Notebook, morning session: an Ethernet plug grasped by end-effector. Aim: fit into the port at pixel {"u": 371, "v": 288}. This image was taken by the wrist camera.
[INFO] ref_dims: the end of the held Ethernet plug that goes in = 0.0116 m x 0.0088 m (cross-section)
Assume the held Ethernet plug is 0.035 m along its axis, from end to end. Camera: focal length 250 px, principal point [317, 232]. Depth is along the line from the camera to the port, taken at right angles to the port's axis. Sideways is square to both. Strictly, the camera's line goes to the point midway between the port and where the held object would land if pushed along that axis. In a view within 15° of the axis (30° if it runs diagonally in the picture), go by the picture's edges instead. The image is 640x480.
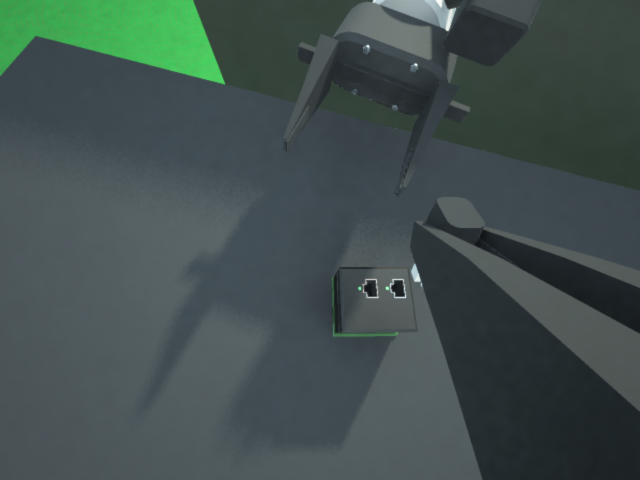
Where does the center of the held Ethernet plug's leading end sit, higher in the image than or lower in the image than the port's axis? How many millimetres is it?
Lower, 8.5 mm
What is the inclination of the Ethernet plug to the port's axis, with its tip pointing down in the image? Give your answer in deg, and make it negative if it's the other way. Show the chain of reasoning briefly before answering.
Tip at [426, 276]
30 mm back along its center line: [454, 222]
If it were straight, that would be at [468, 256]
The difference has a component of 37.5 px up in the image
At about 3.39 px/mm, that's 37.5 / 3.39 = 11.1 mm
Its rear end leans asin(11.1 / 30) = 22° that way, so its tip points down in the image
Answer: 22
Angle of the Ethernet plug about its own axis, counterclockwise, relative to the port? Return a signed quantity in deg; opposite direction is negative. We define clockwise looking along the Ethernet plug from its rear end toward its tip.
-1
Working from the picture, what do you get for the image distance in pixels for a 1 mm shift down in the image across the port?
1.5
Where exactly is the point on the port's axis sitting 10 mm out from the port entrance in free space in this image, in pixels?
[375, 286]
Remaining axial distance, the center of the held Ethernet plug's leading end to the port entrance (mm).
Unclear at this size: about 64 to 84 mm. A closer look would settle it.
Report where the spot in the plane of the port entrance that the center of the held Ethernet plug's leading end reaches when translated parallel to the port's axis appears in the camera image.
[379, 298]
